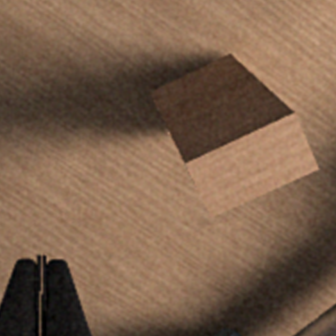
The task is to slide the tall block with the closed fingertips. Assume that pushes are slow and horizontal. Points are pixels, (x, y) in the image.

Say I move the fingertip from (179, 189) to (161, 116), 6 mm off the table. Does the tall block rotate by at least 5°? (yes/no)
yes
